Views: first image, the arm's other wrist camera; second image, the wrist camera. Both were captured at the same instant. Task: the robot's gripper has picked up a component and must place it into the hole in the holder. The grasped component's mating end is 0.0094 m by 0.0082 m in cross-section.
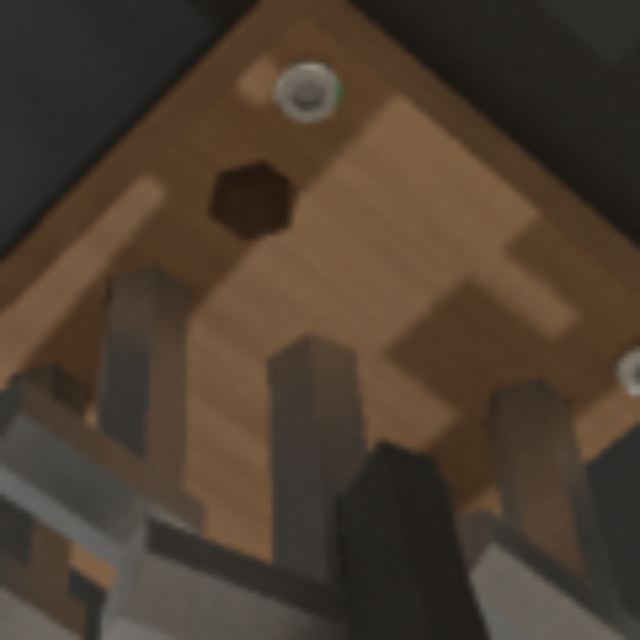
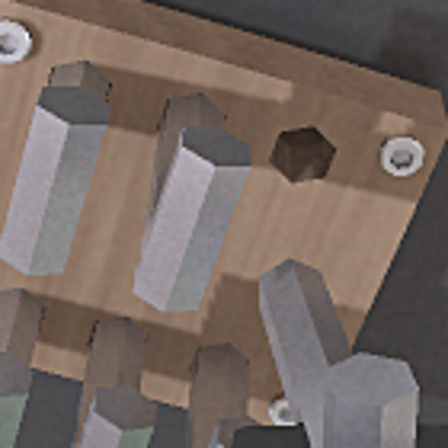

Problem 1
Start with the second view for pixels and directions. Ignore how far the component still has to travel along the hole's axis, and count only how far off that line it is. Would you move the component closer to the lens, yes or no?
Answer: Yes

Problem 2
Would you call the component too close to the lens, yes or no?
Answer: No

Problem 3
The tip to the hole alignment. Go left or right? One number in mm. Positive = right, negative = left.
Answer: 2.5

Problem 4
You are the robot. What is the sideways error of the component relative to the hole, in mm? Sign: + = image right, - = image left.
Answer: -2.5 mm

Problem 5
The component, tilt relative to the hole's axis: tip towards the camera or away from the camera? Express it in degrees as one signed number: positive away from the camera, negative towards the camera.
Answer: 4

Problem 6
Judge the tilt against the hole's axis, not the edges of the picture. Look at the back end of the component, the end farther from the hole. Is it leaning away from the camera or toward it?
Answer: Toward it

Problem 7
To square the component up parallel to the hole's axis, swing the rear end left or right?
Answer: Left

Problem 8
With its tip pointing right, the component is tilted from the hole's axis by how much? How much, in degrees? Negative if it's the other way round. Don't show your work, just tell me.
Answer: -9

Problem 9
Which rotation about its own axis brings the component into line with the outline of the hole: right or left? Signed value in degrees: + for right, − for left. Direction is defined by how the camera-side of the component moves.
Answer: 18

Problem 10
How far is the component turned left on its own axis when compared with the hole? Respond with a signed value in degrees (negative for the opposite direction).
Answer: 18
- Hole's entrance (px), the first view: (253, 201)
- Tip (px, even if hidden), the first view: (313, 375)
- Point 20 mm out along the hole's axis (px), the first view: (257, 310)
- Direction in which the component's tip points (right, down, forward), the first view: [0.01, -0.38, 0.92]
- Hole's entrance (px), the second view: (302, 155)
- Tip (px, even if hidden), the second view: (289, 287)
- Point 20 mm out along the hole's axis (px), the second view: (306, 229)
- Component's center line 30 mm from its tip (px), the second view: (334, 418)
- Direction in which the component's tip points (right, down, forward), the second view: [-0.15, -0.46, 0.87]
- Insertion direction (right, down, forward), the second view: [0.00, -0.54, 0.84]
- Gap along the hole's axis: 23.8 mm
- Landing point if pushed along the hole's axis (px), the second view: (287, 194)
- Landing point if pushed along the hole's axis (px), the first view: (303, 240)

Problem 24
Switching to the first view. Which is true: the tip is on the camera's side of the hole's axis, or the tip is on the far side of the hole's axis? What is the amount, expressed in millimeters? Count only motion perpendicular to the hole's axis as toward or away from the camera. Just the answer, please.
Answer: Far side, 5.0 mm
